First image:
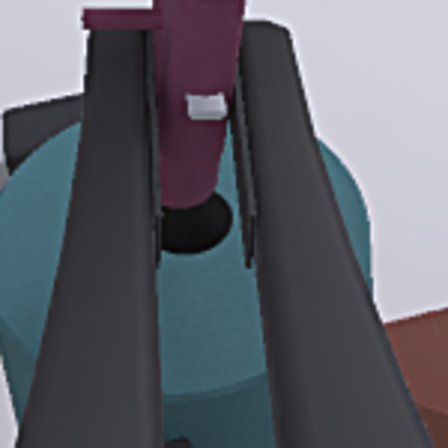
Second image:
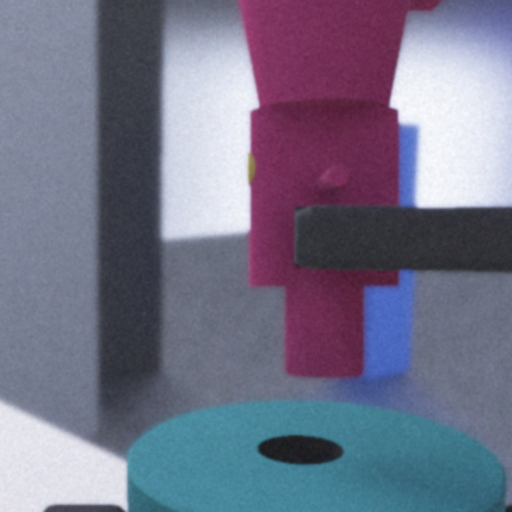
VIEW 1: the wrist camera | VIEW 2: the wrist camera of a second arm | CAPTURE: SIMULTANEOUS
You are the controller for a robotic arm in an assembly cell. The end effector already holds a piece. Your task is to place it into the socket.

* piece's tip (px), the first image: (174, 177)
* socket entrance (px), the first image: (187, 219)
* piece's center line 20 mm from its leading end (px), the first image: (193, 33)
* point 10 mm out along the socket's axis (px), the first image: (178, 155)
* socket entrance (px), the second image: (300, 449)
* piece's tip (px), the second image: (324, 374)
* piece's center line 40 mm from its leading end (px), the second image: (323, 33)
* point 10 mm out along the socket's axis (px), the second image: (302, 368)
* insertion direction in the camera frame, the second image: [0.00, 0.99, 0.17]
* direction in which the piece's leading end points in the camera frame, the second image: [0.00, 1.00, -0.02]
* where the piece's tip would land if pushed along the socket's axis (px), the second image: (322, 451)
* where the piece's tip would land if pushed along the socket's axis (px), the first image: (183, 237)
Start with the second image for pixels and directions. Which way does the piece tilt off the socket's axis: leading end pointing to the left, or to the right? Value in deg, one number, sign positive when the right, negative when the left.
+1
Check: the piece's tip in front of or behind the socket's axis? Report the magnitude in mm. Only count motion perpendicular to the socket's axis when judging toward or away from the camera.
in front, 0.5 mm
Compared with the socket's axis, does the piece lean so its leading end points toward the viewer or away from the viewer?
toward
